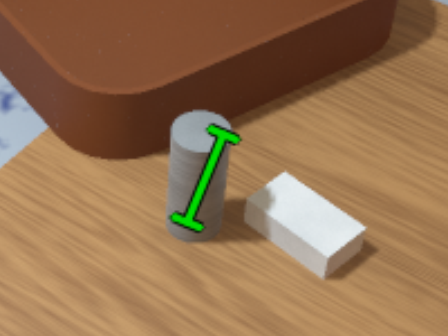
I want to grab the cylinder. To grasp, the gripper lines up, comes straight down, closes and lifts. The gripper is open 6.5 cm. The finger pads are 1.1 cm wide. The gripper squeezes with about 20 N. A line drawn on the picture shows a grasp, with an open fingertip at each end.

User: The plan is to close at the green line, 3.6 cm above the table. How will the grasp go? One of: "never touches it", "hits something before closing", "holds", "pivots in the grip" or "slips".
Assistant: holds
